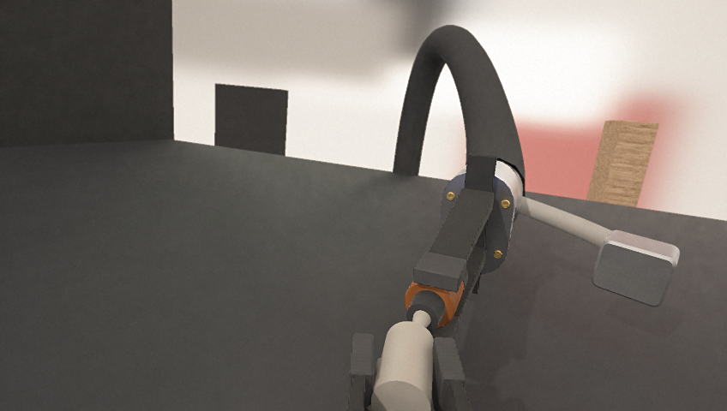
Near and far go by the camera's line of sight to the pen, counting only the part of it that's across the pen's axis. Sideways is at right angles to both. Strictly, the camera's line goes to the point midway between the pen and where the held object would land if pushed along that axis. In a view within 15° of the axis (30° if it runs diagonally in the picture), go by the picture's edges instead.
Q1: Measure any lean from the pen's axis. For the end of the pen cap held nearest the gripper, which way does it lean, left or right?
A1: right
